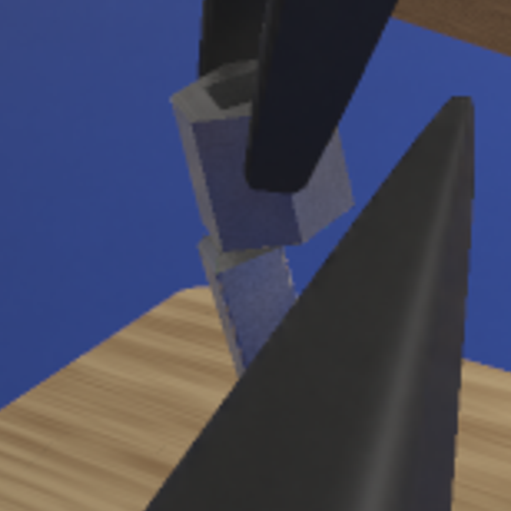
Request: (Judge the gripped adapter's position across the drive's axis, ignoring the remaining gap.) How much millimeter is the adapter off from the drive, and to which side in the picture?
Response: 8.1 mm to the right

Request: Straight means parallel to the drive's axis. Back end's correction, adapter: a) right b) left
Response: b

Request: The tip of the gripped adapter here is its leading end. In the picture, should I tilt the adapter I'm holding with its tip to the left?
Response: No
